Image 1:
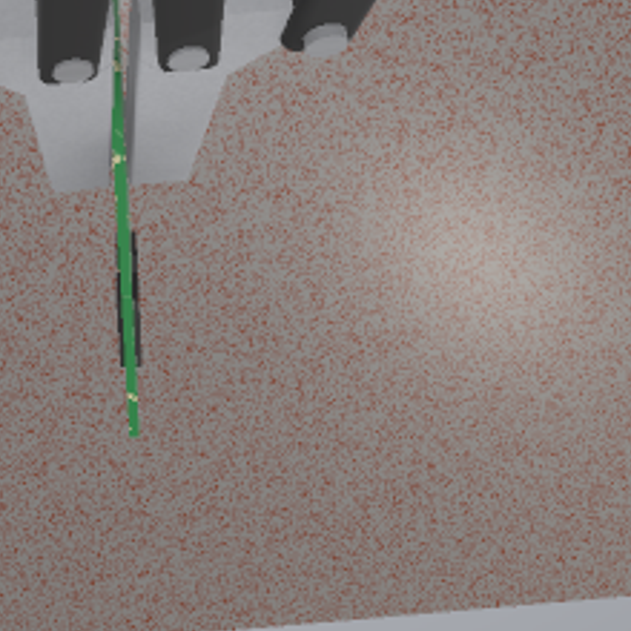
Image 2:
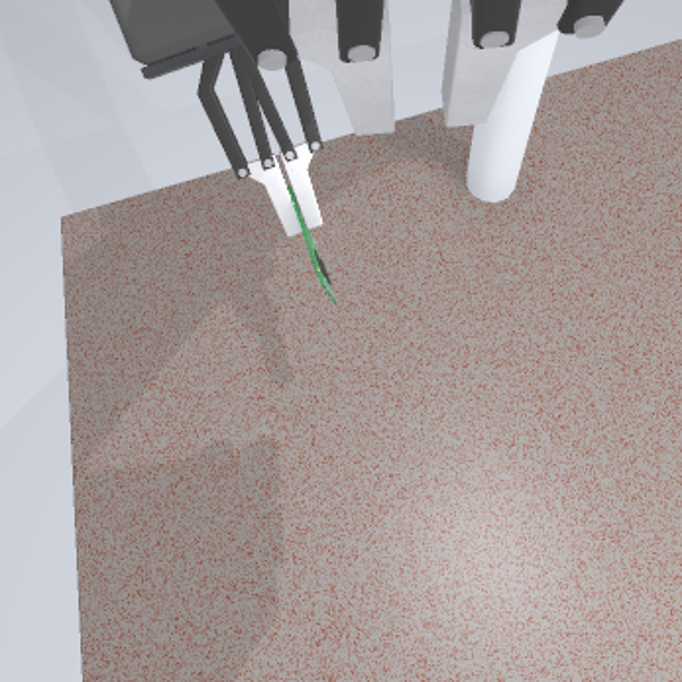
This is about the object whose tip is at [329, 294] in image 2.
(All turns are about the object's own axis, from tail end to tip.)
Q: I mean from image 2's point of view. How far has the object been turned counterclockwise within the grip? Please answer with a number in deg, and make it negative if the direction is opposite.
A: 5

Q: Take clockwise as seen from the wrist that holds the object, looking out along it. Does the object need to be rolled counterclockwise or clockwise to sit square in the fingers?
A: Counterclockwise
